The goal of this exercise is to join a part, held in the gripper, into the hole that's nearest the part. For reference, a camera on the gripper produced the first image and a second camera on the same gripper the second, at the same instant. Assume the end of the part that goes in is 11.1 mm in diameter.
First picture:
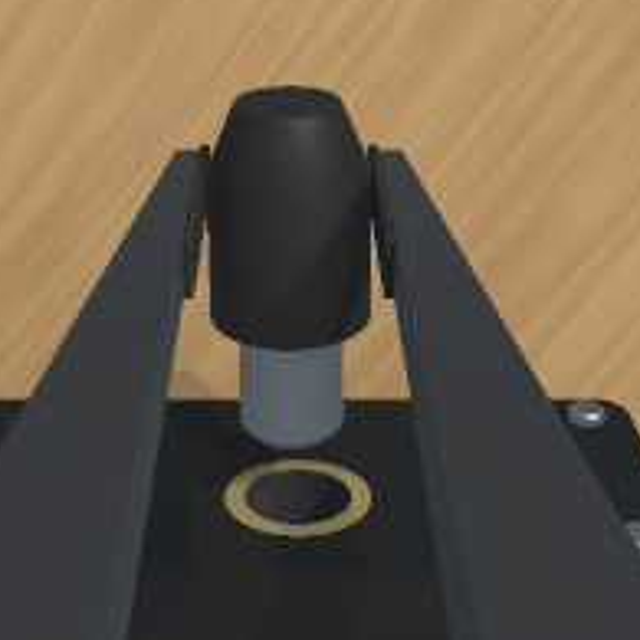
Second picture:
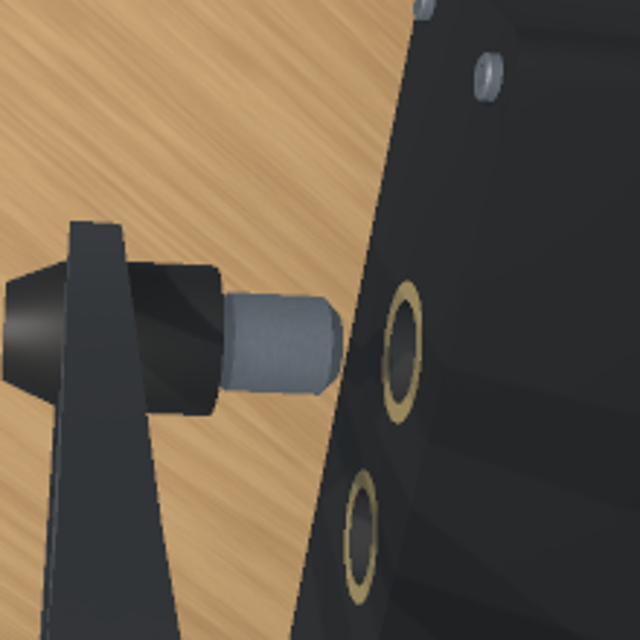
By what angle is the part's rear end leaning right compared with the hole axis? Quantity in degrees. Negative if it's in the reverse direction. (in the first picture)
-1
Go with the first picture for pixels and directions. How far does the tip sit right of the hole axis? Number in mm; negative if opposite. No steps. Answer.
-1
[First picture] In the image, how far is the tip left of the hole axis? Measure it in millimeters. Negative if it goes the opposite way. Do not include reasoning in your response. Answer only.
+1
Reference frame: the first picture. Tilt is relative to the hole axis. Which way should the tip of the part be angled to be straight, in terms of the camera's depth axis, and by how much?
Toward the camera, 3°
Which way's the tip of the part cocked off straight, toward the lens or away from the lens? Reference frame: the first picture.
Away
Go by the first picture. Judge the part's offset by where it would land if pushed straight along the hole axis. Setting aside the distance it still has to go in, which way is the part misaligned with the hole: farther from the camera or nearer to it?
Farther
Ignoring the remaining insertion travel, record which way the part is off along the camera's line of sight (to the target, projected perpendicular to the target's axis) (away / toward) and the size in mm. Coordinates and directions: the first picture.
Away, 1 mm
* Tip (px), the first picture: (292, 430)
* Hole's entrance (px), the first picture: (297, 496)
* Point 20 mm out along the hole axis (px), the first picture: (298, 325)
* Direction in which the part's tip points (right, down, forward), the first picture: [0.01, 0.95, 0.30]
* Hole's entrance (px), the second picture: (401, 352)
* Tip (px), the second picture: (334, 346)
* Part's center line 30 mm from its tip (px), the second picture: (69, 334)
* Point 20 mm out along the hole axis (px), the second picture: (224, 336)
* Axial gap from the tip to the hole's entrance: 7 mm
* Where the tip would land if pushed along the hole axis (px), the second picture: (399, 351)
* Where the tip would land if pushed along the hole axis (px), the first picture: (292, 491)
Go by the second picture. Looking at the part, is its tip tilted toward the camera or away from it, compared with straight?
away
